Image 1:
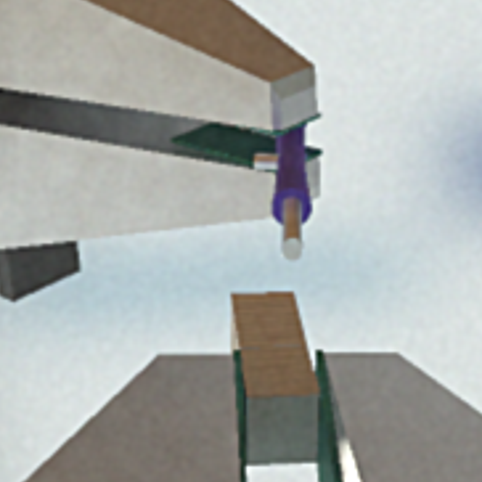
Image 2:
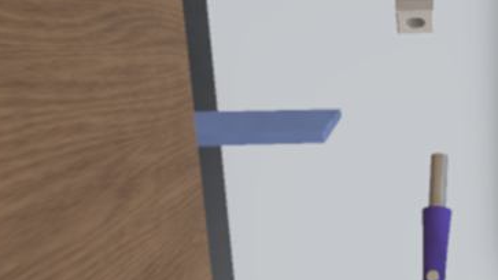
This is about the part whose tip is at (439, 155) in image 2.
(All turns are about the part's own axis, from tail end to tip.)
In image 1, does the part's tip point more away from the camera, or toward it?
toward
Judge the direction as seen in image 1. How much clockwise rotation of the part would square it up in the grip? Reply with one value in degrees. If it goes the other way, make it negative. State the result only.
-5
